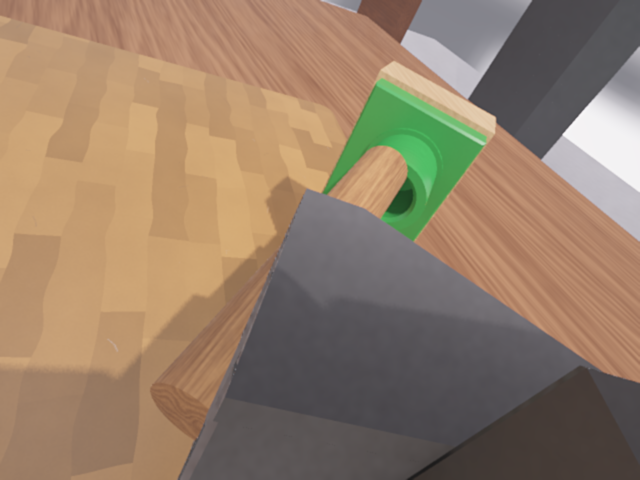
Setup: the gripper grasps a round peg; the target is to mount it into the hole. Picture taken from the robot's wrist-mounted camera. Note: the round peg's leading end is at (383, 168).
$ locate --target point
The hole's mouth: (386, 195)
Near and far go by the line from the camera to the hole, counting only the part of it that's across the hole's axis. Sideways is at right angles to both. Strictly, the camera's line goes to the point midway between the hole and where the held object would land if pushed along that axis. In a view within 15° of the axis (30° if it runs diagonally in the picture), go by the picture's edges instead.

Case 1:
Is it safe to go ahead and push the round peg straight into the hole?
No. Tilt the round peg's rear end 2.5 degrees right and 5.5 degrees closer to the camera, pivoting on its tip. Shift the round peg 5 mm right and 9 mm farther from the camera. Then slide it straight in.
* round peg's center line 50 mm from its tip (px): (315, 256)
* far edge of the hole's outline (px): (374, 214)
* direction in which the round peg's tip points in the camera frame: [0.43, -0.54, 0.72]
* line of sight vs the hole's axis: 27.5 degrees
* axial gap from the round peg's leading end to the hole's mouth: 2 mm
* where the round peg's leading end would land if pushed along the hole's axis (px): (384, 166)
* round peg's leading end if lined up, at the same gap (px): (384, 198)
